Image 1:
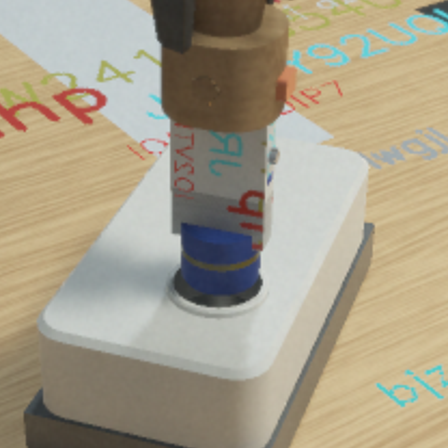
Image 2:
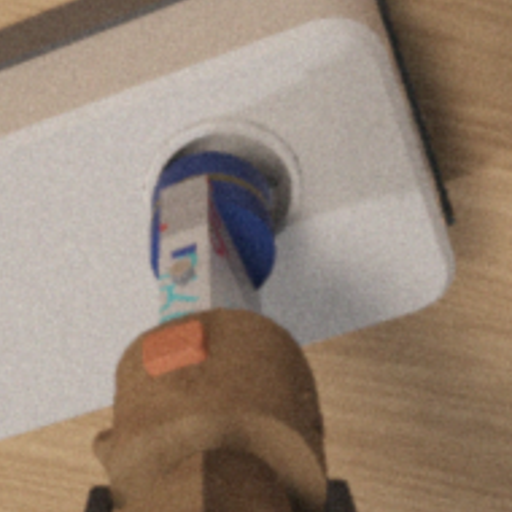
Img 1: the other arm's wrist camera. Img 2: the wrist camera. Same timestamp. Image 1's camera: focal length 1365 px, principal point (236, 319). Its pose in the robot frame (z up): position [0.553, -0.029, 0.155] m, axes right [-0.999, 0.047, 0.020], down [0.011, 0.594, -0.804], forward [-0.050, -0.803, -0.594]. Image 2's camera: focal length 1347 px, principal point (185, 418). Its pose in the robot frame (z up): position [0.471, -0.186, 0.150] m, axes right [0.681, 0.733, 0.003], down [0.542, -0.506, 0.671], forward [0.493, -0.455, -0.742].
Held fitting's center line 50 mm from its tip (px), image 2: (219, 479)
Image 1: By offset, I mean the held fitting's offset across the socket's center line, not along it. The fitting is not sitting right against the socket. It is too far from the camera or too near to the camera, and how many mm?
Too far from the camera, by 1.7 mm.
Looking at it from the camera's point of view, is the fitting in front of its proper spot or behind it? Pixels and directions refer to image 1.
behind
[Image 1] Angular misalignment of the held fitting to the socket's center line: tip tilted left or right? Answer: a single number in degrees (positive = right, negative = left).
0
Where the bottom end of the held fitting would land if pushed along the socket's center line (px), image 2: (210, 198)
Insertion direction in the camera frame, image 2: [0.00, -0.67, 0.74]
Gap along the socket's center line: 0.0006 m
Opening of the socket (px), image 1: (217, 281)
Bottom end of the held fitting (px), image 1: (220, 273)
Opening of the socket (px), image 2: (223, 193)
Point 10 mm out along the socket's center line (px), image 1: (218, 237)
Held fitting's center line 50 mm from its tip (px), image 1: (224, 33)
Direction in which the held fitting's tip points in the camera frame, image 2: [0.00, -0.67, 0.74]
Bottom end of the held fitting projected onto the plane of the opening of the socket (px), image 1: (220, 276)
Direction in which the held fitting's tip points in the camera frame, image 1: [-0.02, 0.80, 0.59]
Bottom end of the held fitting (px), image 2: (210, 201)
